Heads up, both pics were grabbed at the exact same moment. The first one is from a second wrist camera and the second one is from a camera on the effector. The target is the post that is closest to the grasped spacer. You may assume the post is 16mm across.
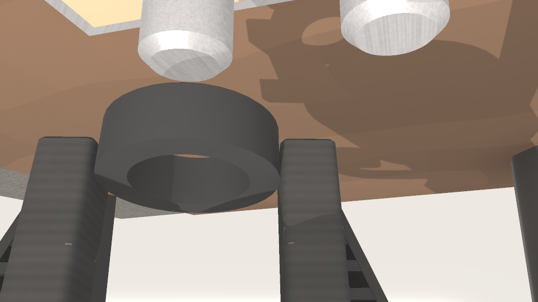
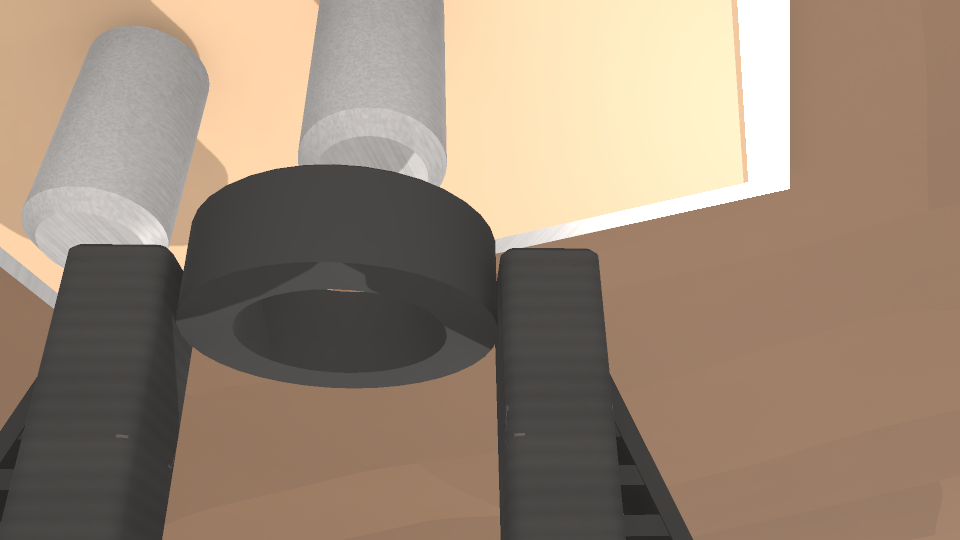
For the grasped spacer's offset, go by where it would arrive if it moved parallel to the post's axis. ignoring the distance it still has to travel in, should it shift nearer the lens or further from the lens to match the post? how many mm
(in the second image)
further from the lens, 1.6 mm
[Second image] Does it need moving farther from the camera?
Yes.
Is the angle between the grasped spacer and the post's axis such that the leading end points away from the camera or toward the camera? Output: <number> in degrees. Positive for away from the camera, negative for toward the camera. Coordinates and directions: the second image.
-10
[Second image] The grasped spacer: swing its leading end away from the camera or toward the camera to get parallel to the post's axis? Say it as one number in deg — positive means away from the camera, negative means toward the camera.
10
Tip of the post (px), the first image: (185, 66)
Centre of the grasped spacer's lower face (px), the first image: (193, 131)
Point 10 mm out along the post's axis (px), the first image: (181, 121)
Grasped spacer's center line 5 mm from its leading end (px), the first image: (191, 158)
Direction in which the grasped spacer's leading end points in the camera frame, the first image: [-0.02, -0.88, 0.47]
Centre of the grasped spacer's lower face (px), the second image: (347, 248)
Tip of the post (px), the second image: (372, 177)
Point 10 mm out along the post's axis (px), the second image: (367, 250)
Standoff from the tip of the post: 11.2 mm
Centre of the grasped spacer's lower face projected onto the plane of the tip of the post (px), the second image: (354, 165)
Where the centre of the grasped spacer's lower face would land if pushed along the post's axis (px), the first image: (196, 71)
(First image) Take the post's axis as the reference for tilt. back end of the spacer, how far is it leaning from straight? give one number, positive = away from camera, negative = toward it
-10°
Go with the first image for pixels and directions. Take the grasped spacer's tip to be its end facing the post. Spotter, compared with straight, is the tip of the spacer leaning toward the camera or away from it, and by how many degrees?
Away from the camera, 10°
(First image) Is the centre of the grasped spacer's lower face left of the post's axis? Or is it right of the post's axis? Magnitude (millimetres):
Right, 2.0 mm
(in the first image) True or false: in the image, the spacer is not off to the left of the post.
True
